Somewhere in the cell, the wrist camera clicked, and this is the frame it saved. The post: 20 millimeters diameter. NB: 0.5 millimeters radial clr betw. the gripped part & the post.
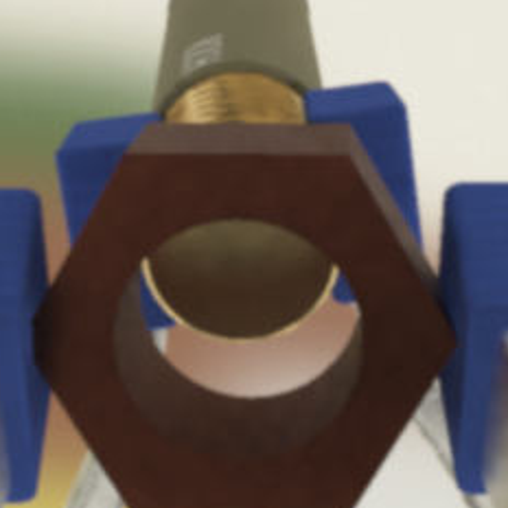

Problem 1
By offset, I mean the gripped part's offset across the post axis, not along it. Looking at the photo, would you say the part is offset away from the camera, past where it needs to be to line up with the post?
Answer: Yes
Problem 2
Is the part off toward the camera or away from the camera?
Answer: away from the camera
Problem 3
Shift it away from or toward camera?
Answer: Toward
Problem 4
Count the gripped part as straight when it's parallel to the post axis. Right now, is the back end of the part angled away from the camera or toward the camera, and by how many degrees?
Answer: Toward the camera, 8 degrees
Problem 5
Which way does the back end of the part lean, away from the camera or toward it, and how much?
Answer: Toward the camera, 8 degrees.
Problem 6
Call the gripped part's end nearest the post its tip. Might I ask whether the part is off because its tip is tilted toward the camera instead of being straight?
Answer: No
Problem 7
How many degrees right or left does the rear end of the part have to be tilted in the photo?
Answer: 4° right.
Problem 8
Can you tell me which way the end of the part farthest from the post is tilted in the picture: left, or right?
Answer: Left
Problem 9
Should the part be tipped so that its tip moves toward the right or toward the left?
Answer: Its tip should move toward the left.
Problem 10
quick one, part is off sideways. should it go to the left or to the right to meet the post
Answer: to the left
